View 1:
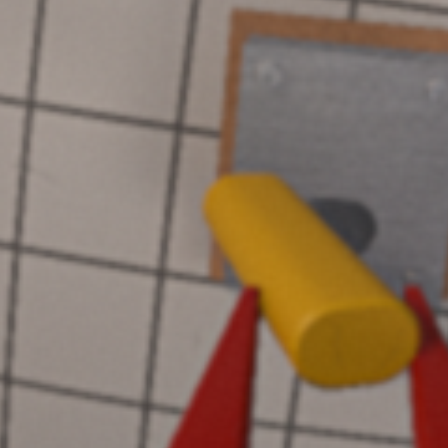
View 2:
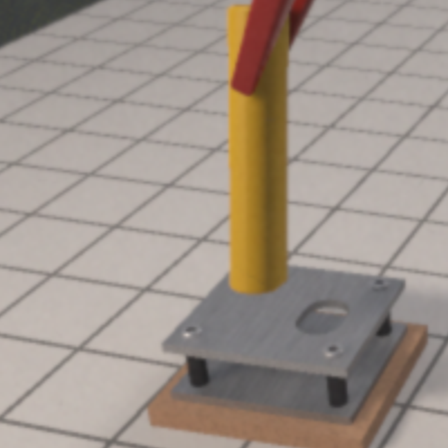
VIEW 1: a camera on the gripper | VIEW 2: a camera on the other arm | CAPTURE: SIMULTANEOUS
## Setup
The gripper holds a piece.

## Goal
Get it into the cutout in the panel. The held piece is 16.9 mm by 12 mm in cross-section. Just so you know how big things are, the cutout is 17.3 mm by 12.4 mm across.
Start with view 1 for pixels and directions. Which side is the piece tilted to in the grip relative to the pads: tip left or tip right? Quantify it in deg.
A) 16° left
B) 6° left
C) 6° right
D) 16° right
A

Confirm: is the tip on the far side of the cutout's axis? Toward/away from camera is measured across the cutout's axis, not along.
no

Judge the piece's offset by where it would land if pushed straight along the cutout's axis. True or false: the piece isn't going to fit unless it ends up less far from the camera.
False

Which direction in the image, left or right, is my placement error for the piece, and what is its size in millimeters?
Left, 16.6 mm

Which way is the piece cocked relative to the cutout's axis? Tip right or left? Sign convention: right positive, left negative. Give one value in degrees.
-15

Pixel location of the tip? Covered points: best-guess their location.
(247, 204)

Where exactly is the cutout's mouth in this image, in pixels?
(333, 228)

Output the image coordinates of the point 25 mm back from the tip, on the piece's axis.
(278, 245)

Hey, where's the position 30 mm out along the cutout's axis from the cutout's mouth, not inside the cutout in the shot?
(334, 276)

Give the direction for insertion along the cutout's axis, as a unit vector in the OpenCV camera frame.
[0.00, -0.07, 1.00]

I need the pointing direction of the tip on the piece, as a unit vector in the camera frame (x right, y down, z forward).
[-0.27, -0.08, 0.96]

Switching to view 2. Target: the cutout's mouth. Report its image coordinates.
(322, 316)

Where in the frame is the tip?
(259, 285)

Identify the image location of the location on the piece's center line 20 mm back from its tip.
(259, 206)

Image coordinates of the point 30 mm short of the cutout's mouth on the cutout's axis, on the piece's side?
(312, 217)

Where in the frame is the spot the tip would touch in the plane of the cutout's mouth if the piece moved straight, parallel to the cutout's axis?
(267, 347)

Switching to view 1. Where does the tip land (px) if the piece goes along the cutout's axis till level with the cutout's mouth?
(254, 180)

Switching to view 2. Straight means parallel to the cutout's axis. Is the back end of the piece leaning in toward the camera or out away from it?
away
